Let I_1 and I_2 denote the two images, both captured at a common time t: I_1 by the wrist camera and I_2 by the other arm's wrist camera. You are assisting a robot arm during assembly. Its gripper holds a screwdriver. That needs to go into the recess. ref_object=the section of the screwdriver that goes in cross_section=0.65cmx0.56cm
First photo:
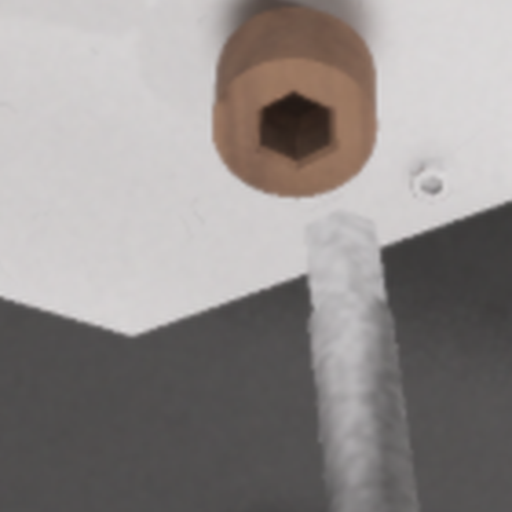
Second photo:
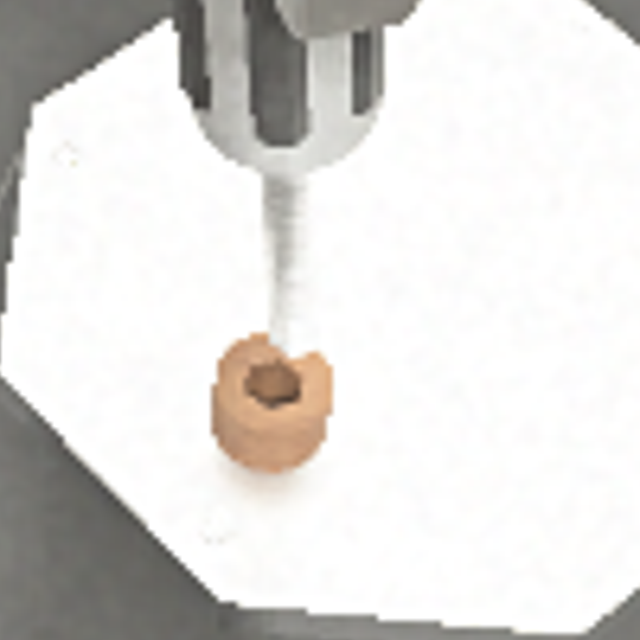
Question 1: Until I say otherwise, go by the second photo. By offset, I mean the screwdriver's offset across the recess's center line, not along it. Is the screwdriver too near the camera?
Yes
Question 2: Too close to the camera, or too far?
Too close.
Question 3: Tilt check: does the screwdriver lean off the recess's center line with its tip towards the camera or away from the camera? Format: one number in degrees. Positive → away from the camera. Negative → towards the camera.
8
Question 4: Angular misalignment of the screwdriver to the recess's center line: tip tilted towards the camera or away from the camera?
away
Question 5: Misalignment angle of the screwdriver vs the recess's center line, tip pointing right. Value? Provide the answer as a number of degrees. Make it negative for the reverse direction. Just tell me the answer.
5
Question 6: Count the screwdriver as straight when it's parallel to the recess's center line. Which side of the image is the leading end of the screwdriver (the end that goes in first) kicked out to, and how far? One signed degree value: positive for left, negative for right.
-5°
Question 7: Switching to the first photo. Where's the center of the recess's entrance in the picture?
(294, 129)
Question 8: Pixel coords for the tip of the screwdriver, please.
(340, 235)
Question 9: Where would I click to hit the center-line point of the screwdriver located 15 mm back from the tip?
(356, 368)
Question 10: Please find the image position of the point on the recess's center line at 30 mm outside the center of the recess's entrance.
(287, 342)
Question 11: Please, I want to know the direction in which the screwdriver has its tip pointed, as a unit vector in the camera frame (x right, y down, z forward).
[-0.14, -0.67, 0.73]
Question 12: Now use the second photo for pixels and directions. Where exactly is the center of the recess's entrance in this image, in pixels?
(274, 381)
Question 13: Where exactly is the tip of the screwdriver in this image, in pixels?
(296, 333)
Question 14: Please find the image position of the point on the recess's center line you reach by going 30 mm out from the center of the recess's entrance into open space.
(294, 232)
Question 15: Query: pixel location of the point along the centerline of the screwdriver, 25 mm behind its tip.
(291, 225)
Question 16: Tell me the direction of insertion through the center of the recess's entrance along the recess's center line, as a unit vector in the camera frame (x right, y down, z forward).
[0.02, 0.62, 0.79]
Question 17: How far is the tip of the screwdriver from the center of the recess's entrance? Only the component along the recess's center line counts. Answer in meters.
0.0158 m
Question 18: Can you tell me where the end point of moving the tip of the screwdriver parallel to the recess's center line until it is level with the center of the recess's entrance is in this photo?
(285, 409)
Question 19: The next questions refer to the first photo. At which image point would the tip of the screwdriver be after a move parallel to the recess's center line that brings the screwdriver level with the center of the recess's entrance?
(340, 129)
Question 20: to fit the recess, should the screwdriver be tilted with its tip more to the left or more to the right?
right
